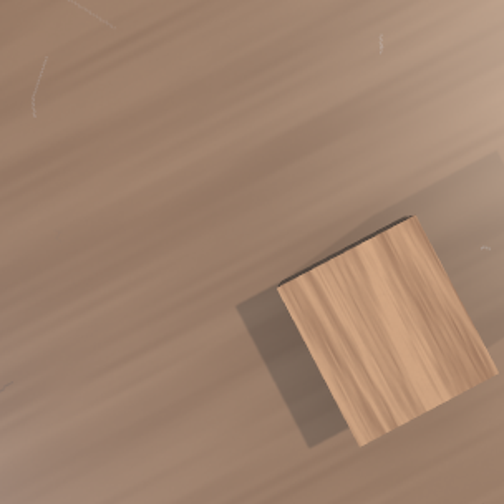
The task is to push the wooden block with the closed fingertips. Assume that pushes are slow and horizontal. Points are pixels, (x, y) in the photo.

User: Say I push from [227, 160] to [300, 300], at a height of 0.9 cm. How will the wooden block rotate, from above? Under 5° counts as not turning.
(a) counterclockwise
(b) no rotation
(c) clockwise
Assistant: a
